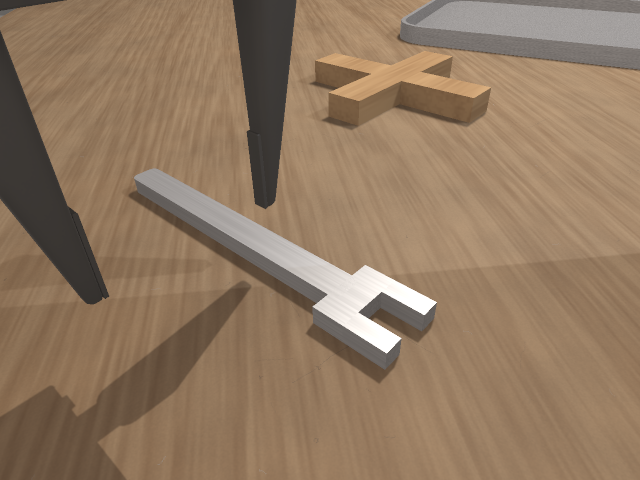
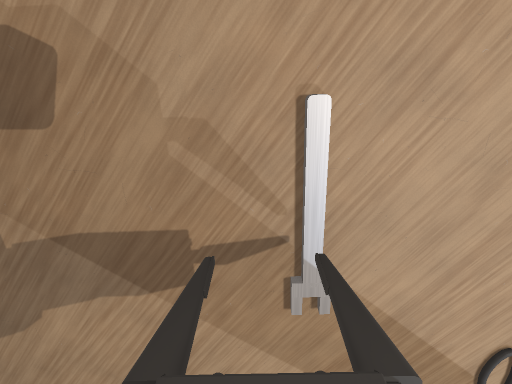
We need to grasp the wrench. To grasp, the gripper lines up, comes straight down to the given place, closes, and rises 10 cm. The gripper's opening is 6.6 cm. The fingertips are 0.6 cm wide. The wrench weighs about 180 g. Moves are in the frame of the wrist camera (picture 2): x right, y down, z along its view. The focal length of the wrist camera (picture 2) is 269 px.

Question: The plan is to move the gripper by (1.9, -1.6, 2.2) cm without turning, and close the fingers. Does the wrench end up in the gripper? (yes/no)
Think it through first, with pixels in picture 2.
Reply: Open fingertips: (244, 230) and (334, 228)
Their height above the table: 0.2 cm
Way in: clear.
The fingers overlap it by 0.6 cm from their tips.
Width at the pads: 1.3 cm
Once gripped, the pads press on it head-on.
Weight: about 180 g
Center of mass: (312, 230), 0.1 cm horizontally from the middle of where it's gripped
The pads can hold that.
Answer: yes

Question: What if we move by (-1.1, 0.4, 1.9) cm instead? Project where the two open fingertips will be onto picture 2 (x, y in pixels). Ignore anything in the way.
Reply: (203, 257) and (294, 255)

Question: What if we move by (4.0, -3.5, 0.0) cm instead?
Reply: (275, 207) and (375, 203)
